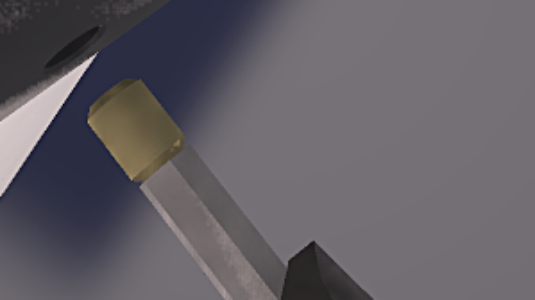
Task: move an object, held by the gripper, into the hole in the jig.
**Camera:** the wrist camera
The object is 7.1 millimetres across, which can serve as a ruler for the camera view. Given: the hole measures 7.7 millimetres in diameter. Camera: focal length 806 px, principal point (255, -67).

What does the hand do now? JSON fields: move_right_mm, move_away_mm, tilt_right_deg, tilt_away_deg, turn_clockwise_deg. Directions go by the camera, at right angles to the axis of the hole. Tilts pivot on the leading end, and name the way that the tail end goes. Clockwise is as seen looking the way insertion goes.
{"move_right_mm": 0.0, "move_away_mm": 0.0, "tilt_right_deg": 0, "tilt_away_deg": 0, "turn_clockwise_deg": 0}
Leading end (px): (109, 93)
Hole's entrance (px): (75, 49)
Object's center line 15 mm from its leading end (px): (196, 206)
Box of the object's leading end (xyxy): [89, 78, 128, 109]
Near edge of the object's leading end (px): (107, 91)
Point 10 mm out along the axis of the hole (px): (131, 121)
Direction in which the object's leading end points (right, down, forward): [-0.64, -0.75, 0.17]
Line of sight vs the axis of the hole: 78°
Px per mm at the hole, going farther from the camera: 1.9
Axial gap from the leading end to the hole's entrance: 6.2 mm
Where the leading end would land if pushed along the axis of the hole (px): (75, 49)
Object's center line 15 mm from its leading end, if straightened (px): (196, 206)
